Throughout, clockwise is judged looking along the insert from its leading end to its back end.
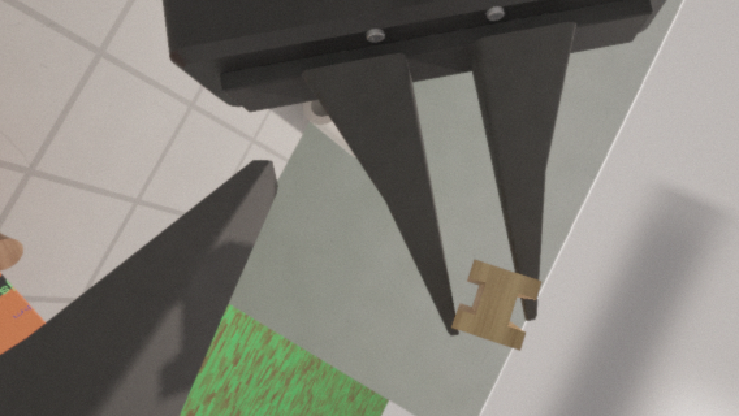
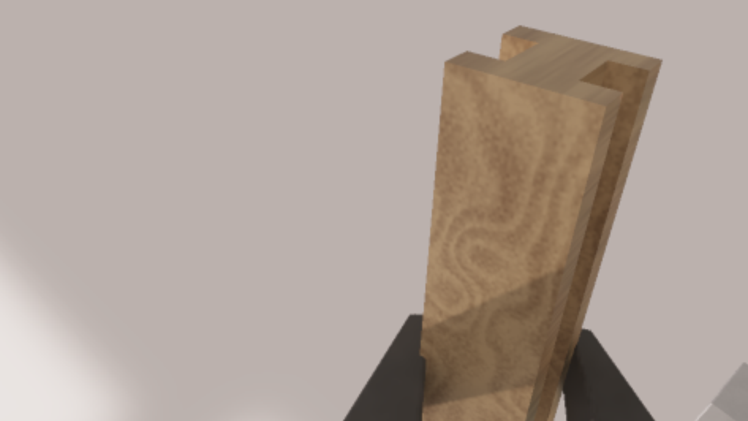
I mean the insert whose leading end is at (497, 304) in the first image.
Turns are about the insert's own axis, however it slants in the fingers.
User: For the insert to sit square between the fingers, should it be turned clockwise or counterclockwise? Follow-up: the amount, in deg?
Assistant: 29° counterclockwise
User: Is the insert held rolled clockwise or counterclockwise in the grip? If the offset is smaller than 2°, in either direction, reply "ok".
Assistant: clockwise
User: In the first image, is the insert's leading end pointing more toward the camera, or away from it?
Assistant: toward
